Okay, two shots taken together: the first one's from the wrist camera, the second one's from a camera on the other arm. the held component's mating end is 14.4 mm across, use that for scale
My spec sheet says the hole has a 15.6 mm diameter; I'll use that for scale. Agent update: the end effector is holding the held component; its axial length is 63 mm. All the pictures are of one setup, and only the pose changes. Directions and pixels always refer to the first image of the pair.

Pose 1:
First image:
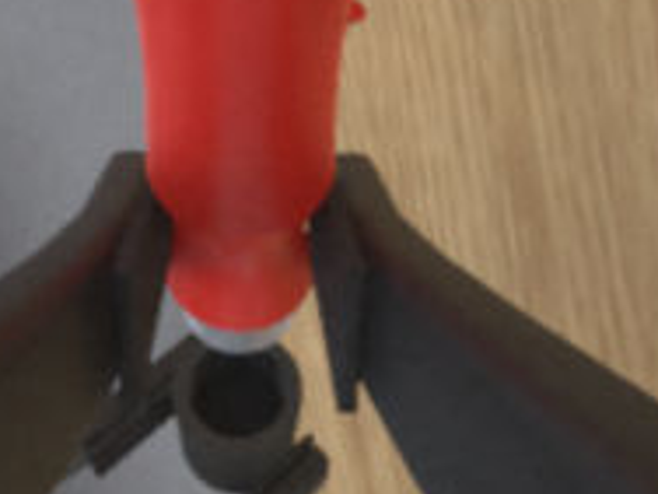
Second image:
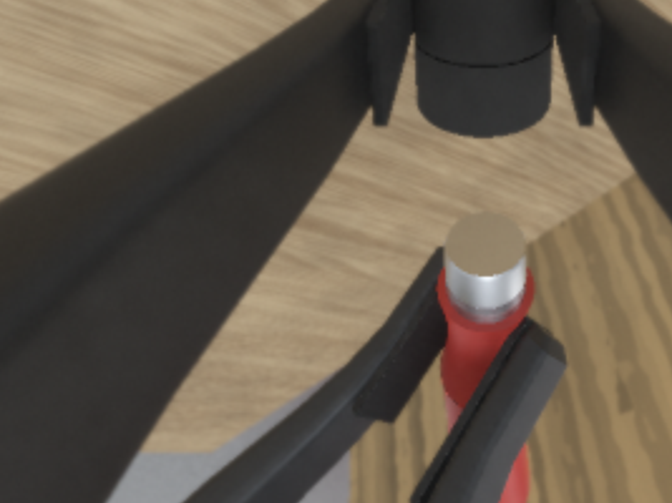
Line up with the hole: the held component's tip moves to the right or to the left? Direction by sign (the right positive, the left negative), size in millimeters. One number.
-0.2
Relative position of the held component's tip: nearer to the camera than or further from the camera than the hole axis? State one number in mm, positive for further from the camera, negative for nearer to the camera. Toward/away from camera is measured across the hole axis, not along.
0.4
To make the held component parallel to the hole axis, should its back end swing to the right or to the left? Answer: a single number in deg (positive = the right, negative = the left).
0
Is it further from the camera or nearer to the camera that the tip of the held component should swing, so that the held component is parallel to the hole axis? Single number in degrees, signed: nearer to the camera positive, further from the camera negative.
0
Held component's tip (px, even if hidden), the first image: (239, 301)
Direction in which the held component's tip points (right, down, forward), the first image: [0.00, 0.60, 0.80]

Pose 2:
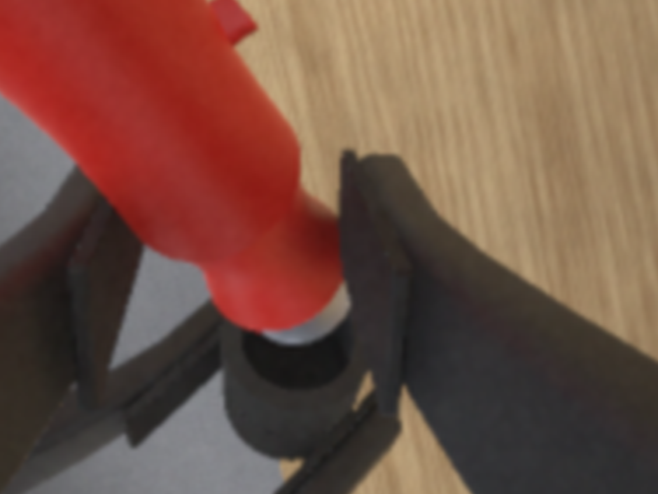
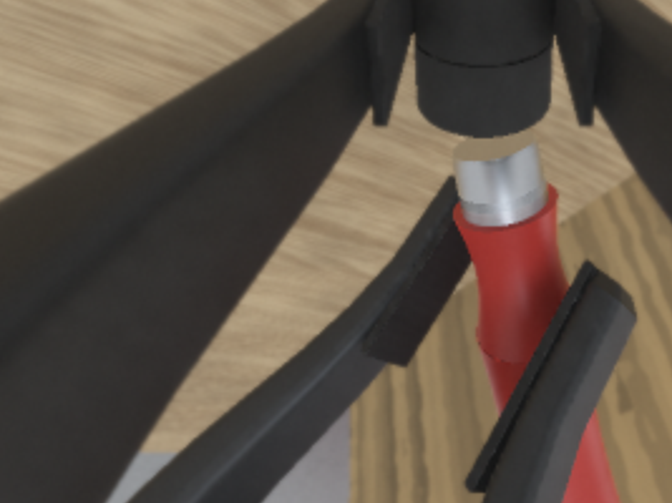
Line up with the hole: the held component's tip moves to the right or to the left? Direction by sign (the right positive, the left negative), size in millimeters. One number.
0.6
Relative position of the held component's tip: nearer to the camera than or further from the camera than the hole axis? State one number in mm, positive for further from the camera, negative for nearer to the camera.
1.8
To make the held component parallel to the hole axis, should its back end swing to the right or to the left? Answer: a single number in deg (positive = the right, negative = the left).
19
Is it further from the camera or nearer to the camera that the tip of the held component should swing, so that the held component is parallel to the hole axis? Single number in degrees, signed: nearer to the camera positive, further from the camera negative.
9
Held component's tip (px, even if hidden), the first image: (299, 289)
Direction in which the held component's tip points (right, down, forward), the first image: [0.35, 0.49, 0.80]

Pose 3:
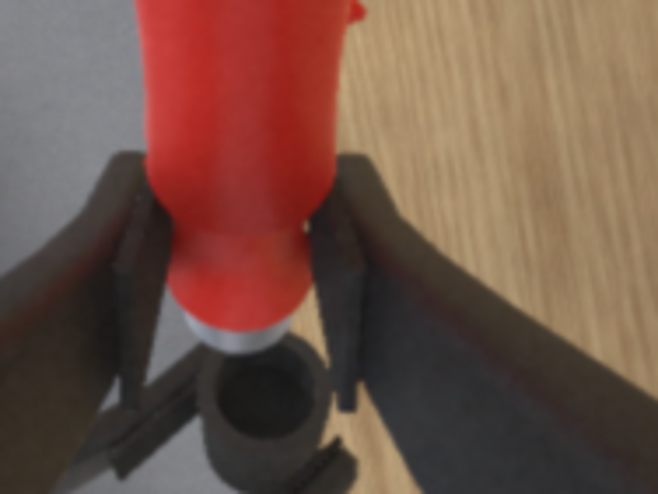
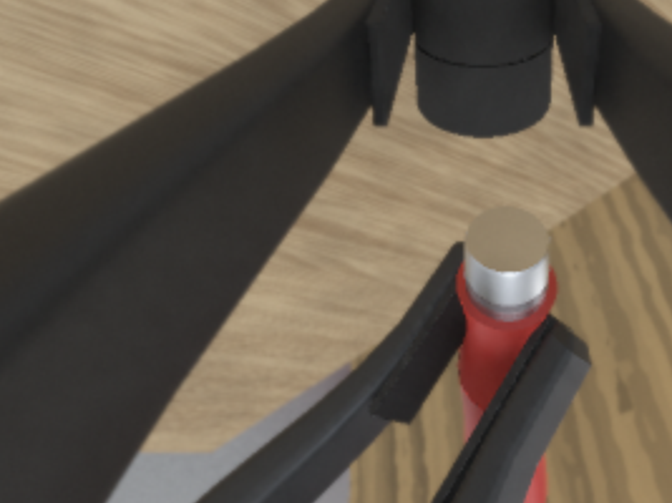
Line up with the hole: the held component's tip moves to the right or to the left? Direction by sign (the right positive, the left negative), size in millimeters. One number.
4.0
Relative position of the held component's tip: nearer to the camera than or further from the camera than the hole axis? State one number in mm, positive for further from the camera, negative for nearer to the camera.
1.4
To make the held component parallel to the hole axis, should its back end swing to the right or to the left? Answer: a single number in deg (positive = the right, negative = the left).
0
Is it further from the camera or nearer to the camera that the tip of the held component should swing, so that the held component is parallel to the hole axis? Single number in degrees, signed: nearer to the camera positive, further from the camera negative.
0
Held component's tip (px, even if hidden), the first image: (239, 301)
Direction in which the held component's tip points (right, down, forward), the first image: [0.00, 0.60, 0.80]
